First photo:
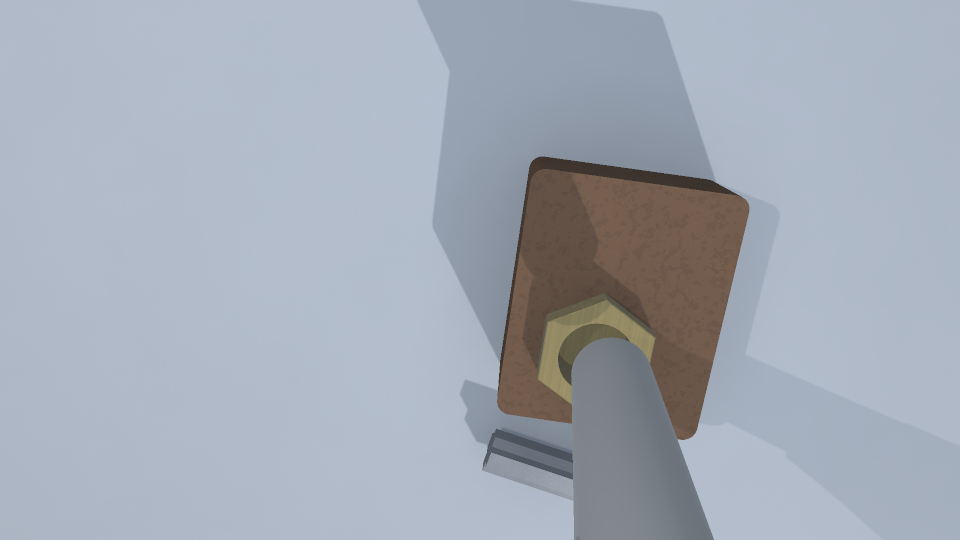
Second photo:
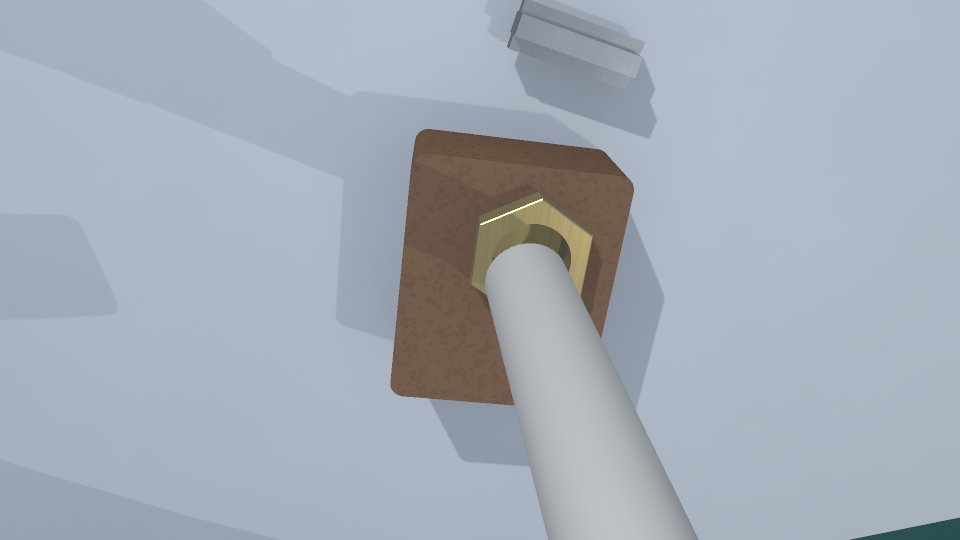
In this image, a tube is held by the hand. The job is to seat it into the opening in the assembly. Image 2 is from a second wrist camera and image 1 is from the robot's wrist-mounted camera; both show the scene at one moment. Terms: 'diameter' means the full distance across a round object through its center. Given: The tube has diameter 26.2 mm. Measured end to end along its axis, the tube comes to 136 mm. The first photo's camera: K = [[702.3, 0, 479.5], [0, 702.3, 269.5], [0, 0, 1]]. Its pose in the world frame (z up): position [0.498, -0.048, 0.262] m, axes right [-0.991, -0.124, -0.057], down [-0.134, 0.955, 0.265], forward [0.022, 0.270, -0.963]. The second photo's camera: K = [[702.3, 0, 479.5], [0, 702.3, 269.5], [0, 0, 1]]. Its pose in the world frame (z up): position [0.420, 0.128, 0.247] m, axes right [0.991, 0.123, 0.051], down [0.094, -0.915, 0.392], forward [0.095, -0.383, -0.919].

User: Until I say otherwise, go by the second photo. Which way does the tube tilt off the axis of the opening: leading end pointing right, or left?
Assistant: Left
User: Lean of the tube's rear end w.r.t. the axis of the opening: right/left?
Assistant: Right
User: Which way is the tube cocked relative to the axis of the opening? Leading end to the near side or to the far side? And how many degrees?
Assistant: Near side, 5 degrees
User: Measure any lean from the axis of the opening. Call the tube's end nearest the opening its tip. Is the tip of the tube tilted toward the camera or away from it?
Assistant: toward
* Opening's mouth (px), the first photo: (595, 359)
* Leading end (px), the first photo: (611, 375)
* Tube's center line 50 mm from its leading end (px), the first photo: (623, 439)
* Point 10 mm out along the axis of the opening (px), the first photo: (598, 370)
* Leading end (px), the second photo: (526, 281)
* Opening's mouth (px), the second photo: (531, 261)
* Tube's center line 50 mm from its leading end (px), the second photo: (560, 375)
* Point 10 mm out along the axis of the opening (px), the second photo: (535, 273)
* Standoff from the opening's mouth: 15.0 mm
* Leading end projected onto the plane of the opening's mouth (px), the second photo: (521, 262)
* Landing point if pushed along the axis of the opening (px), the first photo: (606, 358)
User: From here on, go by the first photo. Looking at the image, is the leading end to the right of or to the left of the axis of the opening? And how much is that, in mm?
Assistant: Right, 3.5 mm
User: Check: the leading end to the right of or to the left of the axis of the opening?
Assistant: Right
